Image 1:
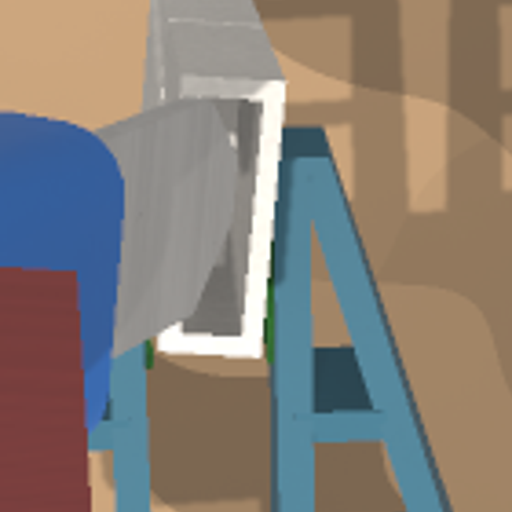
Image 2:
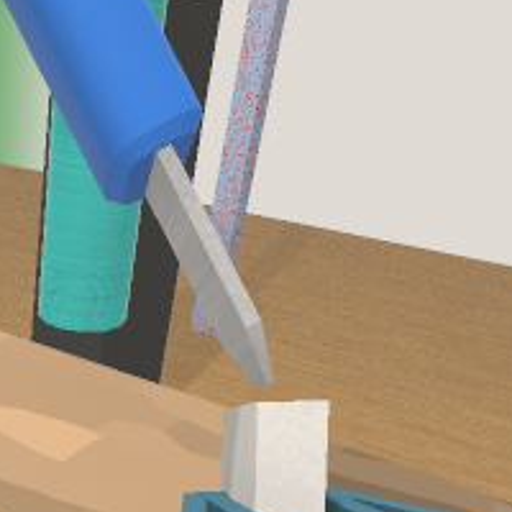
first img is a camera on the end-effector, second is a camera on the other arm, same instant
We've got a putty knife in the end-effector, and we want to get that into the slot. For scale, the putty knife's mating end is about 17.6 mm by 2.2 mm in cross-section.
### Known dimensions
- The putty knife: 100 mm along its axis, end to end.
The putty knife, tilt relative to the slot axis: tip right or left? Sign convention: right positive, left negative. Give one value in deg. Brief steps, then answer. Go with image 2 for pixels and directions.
Tip at [265, 384]
50 mm back along its center line: [107, 73]
If it were straight, that would be at [276, 17]
The difference has a component of 167.9 px left
At about 7.39 px/mm, that's 167.9 / 7.39 = 22.7 mm
Its rear end leans asin(22.7 / 50) = 27° that way, so its tip points right
Answer: 27
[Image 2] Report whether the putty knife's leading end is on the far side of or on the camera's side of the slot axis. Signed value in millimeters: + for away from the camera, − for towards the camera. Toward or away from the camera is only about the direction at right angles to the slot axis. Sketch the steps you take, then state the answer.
Image 2: tip at [265, 384], slot at [270, 406]
Image 1: tip at [229, 188], slot at [221, 218]
Let g be the gap along the axis, d the offset away from image 2's camera, and s the offset to the right in image 2
s ≈ -0.7 mm
In image 2 it looks 3.1 mm out along the axis: 1.0 g - 0.05 d = 3.1
In image 1 it looks -2.2 mm out along the axis: 0.29 g - 0.82 d + 0.5 s = -2.2
Solving: g = 3.3 mm, d = 3.4 mm
Answer: 3.4
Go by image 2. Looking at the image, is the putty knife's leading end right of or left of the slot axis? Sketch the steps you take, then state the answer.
Tip at [265, 384], slot at [270, 406]
Gap along the axis ≈ 3.3 mm
Pushed straight in, it lands at [265, 407]
Its miss has a component of 5.2 px left
Scale that way ≈ 7.44 px/mm
Offset = 5.2 / 7.44 = 0.7 mm
Answer: Left
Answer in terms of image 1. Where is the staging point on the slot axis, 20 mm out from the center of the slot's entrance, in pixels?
[240, 291]
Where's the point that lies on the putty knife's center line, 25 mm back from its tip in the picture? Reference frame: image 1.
[97, 248]
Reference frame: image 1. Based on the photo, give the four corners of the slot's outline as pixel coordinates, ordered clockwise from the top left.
[200, 96], [263, 100], [242, 337], [180, 333]
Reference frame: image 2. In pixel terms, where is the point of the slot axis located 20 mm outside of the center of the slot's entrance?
[274, 259]
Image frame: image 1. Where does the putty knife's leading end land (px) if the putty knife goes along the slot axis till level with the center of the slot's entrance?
[226, 177]
